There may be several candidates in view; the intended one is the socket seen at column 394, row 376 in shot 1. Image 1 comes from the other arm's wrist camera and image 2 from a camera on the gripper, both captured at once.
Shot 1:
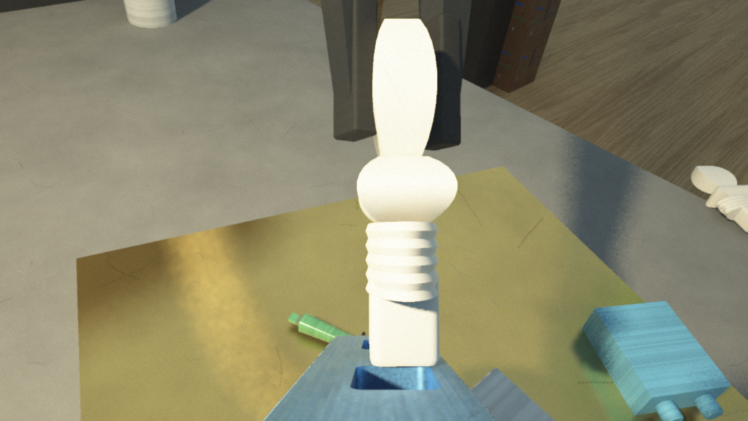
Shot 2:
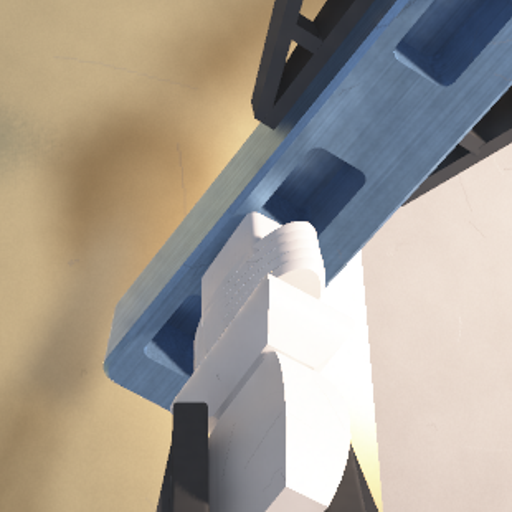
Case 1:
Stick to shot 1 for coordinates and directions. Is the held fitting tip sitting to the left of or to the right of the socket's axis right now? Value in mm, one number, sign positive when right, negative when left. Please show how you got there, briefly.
Tip at (401,353), socket at (394,376)
Gap along the axis ≈ 1.1 mm
Pushed straight in, it lands at (401,359)
Its miss has a component of 7.4 px right
Scale that way ≈ 5.76 px/mm
Offset = 7.4 / 5.76 = 1.3 mm
Answer: +1.3
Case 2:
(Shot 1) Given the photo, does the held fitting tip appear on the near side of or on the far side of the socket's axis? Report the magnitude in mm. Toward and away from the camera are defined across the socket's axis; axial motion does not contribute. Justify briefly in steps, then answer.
Shot 1: tip at (401,353), socket at (394,376)
Shot 2: tip at (250,258), socket at (311,197)
Let g be the gap along the axis, d the offset away from shot 1's camera, and s the offset to the right in shot 1
s ≈ 1.3 mm
In shot 1 it looks 4.2 mm out along the axis: 0.98 g + 0.17 d = 4.2
In shot 2 it looks -13.0 mm across the axis (right is positive): -0.68 d - 0.74 s = -13.0
Solving: g = 1.2 mm, d = 17.7 mm
Answer: Far side, 17.7 mm
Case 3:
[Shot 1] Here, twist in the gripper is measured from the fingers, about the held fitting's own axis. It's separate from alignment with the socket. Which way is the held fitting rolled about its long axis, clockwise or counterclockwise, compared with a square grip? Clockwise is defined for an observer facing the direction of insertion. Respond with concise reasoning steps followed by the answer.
Across its tip, its midline runs from (371,353) to (431,352)
Square in the fingers, that would run from (376,357) to (425,349)
So it's rolled about 31° clockwise
Answer: Clockwise
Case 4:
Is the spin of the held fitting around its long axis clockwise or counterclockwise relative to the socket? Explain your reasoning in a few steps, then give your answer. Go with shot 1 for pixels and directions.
Across its tip, its midline runs from (371,353) to (431,352)
Matched to the socket, that would run from (371,353) to (431,353)
So it's rolled about 2° counterclockwise
Answer: Counterclockwise
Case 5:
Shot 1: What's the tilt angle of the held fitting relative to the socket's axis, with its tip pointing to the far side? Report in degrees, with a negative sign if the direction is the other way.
+6
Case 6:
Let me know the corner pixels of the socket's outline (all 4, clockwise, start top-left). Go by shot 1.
(356,365), (429,365), (444,390), (349,390)
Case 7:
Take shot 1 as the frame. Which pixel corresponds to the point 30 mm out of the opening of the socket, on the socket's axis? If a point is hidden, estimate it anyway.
(392,187)
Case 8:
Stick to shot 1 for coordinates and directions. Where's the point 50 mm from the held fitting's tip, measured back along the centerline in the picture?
(399,95)
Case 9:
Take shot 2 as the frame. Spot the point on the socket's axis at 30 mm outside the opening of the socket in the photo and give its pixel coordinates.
(322,307)
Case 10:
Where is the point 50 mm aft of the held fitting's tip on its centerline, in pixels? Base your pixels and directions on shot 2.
(269,459)
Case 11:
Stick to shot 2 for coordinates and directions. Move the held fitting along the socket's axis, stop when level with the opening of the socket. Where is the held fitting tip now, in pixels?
(250,254)
